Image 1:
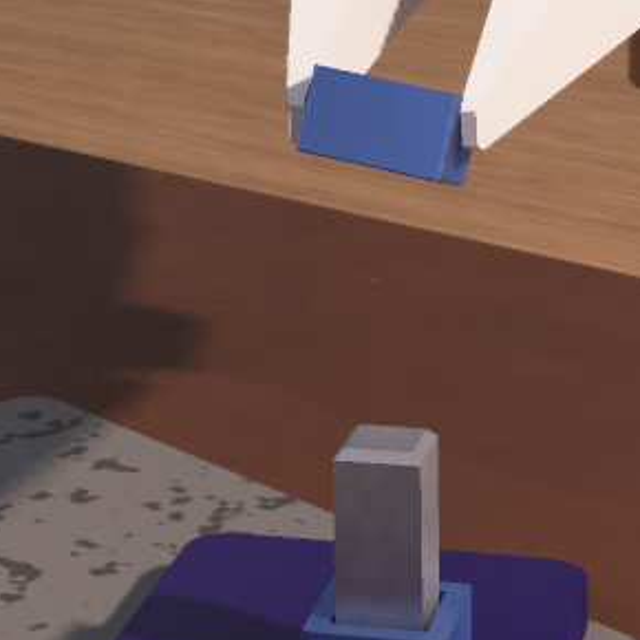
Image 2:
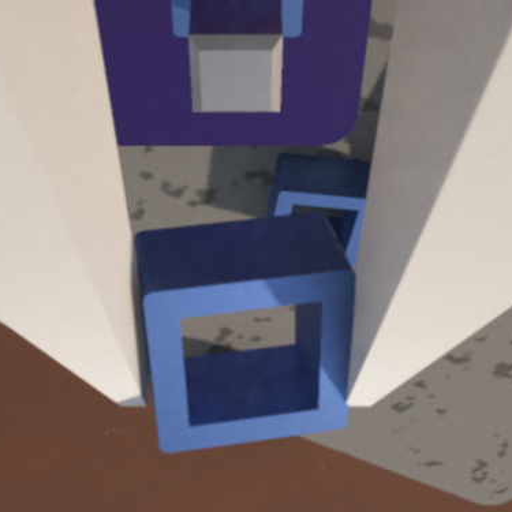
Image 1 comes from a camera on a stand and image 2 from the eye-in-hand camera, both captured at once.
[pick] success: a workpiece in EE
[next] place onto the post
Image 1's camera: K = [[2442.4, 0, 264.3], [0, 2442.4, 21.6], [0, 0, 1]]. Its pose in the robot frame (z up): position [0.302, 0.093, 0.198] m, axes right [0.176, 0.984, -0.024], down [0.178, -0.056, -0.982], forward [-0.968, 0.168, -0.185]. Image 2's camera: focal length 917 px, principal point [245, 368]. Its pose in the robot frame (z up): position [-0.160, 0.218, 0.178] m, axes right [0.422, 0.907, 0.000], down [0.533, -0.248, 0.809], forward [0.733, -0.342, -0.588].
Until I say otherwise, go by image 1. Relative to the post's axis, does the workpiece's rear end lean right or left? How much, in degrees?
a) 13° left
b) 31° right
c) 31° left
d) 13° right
d
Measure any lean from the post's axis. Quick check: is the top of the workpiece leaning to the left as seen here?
No.
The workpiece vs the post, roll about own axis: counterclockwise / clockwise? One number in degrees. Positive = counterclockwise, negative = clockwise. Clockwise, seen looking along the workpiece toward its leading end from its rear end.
0
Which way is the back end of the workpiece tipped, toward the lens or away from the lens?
Away from the lens
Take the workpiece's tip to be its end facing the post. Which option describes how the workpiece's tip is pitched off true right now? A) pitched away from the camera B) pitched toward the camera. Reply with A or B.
B
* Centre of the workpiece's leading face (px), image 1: [381, 168]
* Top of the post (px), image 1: [385, 438]
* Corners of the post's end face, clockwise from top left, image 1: [359, 424], [426, 428], [412, 452], [344, 447]
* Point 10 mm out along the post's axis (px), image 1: [384, 381]
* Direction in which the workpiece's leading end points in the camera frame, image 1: [-0.21, 0.98, -0.03]
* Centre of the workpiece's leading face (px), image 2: [233, 301]
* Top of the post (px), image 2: [235, 81]
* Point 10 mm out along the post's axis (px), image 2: [235, 121]
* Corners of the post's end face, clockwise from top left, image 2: [199, 50], [272, 50], [270, 110], [201, 110]
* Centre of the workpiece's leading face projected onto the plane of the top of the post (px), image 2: [236, 81]
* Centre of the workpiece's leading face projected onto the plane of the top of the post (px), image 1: [385, 438]
